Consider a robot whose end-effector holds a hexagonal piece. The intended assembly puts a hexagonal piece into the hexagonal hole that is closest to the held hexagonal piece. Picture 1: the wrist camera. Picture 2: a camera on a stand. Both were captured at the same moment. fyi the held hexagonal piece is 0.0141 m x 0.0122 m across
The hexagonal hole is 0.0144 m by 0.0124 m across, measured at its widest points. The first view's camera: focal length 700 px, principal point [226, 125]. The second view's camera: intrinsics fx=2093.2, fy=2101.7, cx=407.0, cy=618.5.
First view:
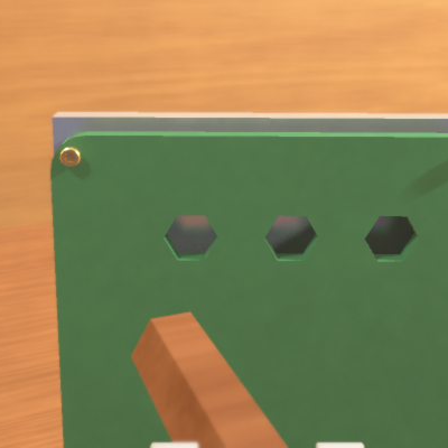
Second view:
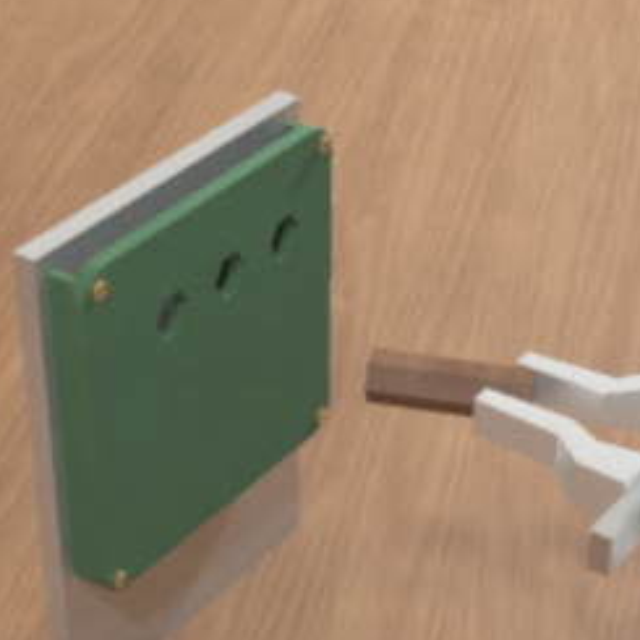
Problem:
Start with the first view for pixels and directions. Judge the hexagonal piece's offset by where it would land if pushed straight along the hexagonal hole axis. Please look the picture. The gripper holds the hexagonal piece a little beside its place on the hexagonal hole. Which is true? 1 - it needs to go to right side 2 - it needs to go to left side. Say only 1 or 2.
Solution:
1
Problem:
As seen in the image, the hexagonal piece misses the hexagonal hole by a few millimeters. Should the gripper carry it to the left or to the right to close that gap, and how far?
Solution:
To the right, 1 mm
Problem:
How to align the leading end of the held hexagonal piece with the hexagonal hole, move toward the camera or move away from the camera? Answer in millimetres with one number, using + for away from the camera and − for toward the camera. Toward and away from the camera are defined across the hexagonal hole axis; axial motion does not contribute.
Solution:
4
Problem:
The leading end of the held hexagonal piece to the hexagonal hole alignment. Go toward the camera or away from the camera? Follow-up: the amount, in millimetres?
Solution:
Away, 4 mm
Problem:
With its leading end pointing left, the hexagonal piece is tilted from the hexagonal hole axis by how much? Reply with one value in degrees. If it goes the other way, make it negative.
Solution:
21.3
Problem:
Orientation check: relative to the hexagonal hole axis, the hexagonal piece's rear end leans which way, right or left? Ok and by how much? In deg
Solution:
Right, 21.3°
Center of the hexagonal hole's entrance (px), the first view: [191, 238]
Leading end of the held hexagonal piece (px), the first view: [171, 348]
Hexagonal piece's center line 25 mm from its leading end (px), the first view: [223, 435]
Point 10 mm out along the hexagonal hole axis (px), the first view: [189, 252]
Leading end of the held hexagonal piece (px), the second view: [369, 375]
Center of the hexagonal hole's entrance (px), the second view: [173, 314]
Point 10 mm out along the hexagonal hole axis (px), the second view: [203, 326]
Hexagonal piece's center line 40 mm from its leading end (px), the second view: [523, 396]
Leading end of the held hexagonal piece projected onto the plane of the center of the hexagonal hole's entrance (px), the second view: [172, 301]
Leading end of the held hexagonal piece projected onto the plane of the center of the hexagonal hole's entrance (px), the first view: [189, 222]
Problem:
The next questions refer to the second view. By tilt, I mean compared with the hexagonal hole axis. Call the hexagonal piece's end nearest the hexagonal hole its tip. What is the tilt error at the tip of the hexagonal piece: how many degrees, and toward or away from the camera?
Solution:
17.7° toward the camera
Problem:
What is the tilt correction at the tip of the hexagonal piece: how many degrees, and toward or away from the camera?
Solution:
17.7° away from the camera
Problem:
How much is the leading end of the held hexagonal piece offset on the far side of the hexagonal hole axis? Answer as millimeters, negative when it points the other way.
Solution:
-3
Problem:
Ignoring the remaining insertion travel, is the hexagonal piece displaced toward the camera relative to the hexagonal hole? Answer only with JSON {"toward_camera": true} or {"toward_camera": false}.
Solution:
{"toward_camera": true}
